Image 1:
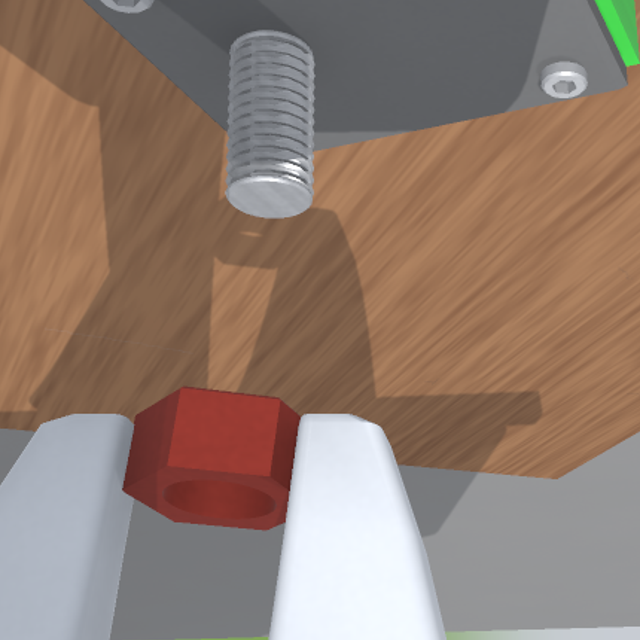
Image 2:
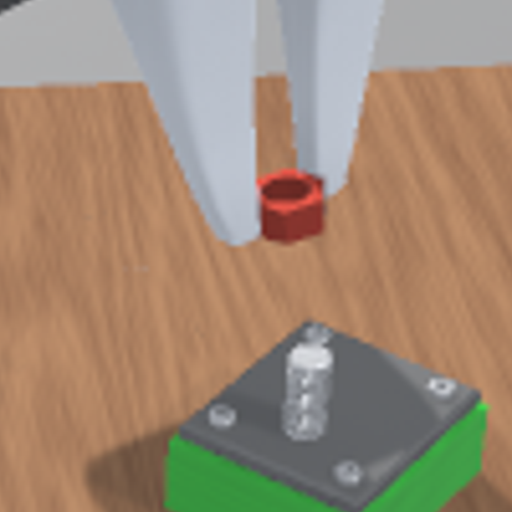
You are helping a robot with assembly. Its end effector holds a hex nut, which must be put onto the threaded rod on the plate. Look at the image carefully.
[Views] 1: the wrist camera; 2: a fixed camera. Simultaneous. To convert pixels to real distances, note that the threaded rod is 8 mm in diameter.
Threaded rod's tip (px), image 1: [269, 200]
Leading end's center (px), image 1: [231, 422]
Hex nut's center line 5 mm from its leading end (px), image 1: [223, 479]
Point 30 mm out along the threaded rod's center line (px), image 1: [264, 510]
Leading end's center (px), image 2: [288, 223]
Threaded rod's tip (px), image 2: [311, 356]
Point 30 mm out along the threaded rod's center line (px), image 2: [323, 213]
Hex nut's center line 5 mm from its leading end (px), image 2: [287, 199]
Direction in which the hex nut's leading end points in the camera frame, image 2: [0.09, 0.82, 0.56]
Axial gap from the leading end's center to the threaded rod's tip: 24.4 mm
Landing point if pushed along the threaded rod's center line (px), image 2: [279, 338]
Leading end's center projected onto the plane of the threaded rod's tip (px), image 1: [239, 160]
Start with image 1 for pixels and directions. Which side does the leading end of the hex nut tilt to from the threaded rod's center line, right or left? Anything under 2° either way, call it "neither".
Right
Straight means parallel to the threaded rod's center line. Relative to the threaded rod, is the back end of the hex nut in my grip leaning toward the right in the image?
No
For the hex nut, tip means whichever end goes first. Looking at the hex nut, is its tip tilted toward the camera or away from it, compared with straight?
away
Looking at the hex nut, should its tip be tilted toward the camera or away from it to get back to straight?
toward
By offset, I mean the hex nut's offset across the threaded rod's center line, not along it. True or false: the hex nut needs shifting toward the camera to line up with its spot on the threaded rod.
False
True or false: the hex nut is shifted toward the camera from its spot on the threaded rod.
True
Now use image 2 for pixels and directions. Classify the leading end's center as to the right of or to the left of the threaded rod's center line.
Left
